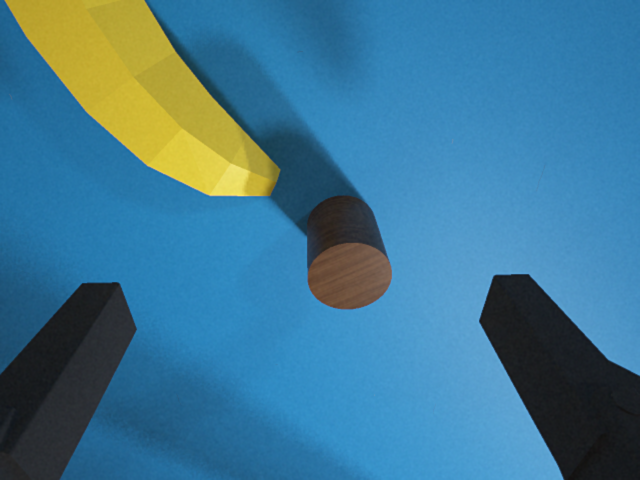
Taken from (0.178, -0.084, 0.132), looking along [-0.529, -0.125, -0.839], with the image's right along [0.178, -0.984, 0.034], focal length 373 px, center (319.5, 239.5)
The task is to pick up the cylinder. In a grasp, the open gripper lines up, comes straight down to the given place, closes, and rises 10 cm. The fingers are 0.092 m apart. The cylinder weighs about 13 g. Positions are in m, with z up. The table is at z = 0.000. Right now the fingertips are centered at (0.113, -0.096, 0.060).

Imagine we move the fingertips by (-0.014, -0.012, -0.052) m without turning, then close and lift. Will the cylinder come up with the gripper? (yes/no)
yes

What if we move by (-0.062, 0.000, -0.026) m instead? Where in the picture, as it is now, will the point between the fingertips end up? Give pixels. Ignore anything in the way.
(283, 373)

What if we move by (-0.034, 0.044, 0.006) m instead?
(134, 391)

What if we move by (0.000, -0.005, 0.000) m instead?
(328, 305)

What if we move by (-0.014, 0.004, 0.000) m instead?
(286, 339)
